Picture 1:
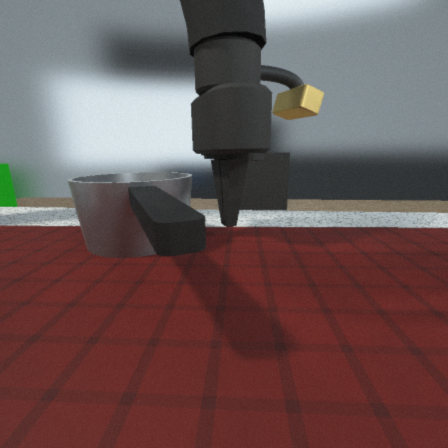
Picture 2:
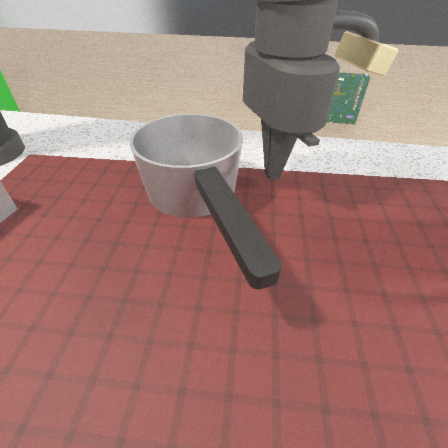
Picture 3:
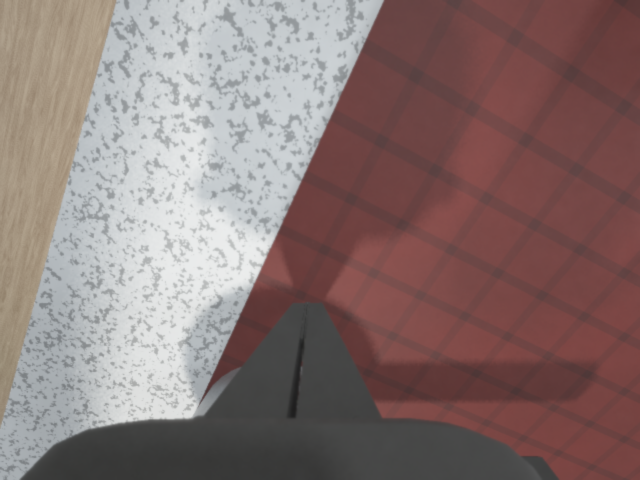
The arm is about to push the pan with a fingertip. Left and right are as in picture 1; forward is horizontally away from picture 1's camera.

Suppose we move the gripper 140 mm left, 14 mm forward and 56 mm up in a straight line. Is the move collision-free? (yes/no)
no
